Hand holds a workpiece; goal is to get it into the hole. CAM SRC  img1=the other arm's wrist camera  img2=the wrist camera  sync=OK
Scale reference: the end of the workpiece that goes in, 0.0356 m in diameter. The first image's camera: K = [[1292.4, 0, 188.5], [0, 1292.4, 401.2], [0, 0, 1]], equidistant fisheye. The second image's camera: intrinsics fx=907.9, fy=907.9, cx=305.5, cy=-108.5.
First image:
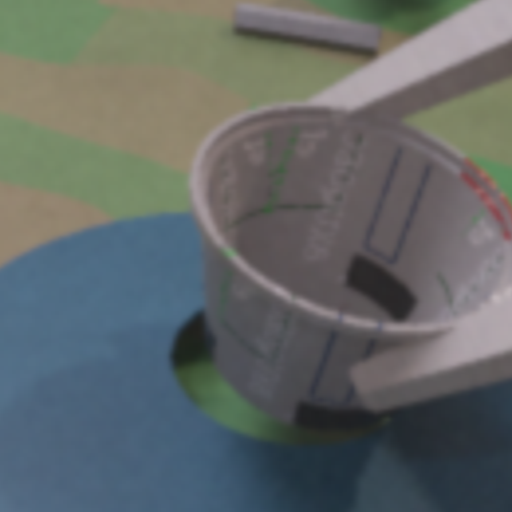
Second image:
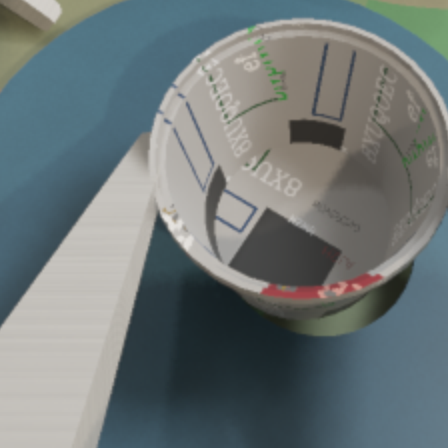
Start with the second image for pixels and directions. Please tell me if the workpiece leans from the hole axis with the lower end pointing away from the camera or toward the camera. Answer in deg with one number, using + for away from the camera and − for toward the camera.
5
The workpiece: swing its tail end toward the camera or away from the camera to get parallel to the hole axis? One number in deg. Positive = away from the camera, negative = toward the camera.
5
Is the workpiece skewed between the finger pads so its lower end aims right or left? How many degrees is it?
0°
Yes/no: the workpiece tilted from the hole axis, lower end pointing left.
No
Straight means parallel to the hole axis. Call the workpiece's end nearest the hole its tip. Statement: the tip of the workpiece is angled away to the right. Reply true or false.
true
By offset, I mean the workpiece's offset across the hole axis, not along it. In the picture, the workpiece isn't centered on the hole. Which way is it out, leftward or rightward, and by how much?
Leftward, 3.0 mm
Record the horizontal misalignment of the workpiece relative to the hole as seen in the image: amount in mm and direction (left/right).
3.0 mm left
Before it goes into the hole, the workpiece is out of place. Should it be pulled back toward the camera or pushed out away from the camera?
Pushed out
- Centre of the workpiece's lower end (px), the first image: [312, 348]
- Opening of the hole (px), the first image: [288, 364]
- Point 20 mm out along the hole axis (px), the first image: [307, 267]
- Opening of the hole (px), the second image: [316, 231]
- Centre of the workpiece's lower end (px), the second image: [302, 224]
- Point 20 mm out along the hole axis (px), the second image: [333, 179]
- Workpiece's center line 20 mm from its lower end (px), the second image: [302, 173]
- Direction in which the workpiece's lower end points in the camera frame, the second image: [0.00, 0.71, 0.71]
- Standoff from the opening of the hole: 6.3 mm
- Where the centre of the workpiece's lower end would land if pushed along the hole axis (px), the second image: [298, 239]
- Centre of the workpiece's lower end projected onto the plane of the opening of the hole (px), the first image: [306, 377]
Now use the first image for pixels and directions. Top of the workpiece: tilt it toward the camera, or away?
Away
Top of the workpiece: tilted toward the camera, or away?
Toward
